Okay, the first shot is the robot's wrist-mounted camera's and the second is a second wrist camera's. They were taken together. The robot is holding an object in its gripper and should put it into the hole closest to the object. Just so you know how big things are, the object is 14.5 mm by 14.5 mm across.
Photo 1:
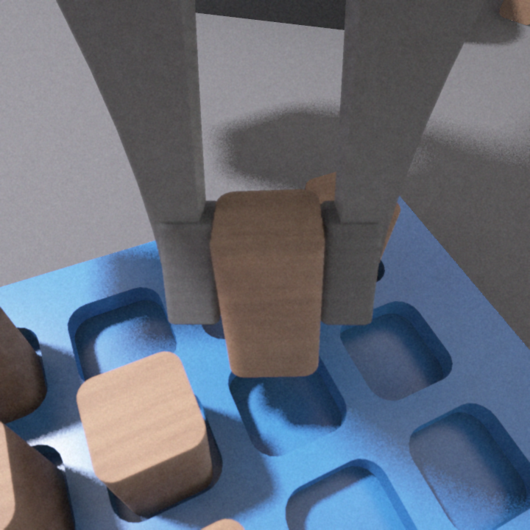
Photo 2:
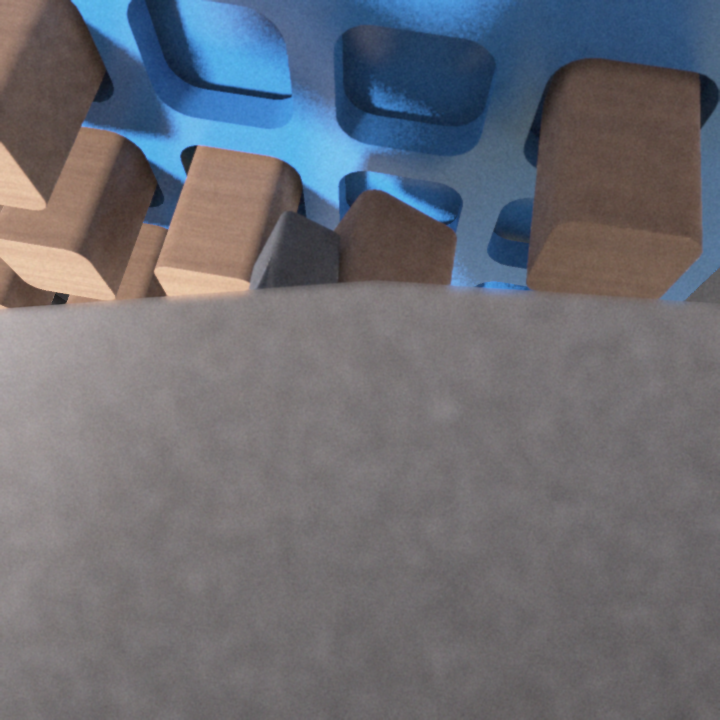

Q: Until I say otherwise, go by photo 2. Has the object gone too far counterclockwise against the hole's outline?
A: No
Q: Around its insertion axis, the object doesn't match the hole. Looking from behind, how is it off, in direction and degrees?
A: Clockwise by 25°
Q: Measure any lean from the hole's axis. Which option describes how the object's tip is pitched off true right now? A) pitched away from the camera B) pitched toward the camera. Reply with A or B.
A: A
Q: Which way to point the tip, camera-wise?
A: Toward the camera.
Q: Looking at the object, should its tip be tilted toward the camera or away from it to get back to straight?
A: toward
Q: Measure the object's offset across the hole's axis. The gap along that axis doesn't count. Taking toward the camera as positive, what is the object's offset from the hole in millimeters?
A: 6.7 mm
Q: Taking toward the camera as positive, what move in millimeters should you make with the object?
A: -6.7 mm
